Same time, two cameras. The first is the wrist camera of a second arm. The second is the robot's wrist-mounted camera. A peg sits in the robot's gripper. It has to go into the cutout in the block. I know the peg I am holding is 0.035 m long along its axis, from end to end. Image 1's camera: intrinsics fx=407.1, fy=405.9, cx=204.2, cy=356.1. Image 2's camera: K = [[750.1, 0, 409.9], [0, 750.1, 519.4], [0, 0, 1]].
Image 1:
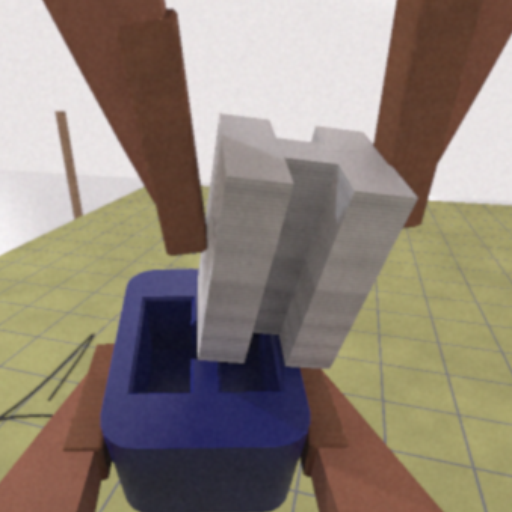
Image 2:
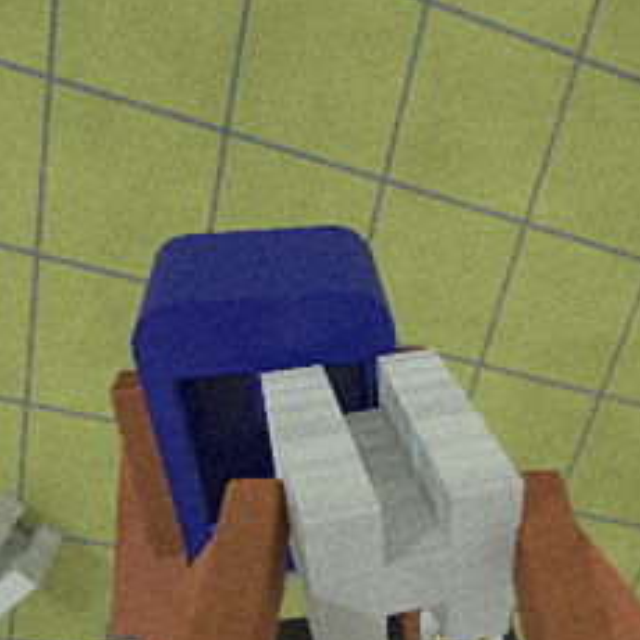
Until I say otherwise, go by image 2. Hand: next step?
Tilt the peg's tail end 7 deg left, pivoting on its leading end. Shift the peg 11.5 mm left and 3.3 mm farther from the camera. Then guide it straight in.
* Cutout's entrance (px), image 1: (205, 338)
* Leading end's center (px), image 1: (258, 319)
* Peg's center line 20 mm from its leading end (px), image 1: (281, 237)
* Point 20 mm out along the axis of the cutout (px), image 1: (204, 258)
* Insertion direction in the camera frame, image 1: [0.01, 0.69, 0.72]
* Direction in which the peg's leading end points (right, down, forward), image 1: [-0.12, 0.69, 0.72]
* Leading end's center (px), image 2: (354, 435)
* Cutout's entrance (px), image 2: (283, 451)
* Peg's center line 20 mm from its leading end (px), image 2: (386, 512)
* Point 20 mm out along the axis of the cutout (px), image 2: (287, 531)
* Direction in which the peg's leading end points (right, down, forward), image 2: [-0.28, -0.62, 0.74]
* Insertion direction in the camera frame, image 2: [-0.15, -0.63, 0.76]
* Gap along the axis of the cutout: 2.2 mm
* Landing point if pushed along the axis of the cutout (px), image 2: (353, 427)
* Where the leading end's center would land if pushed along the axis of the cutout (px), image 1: (257, 327)
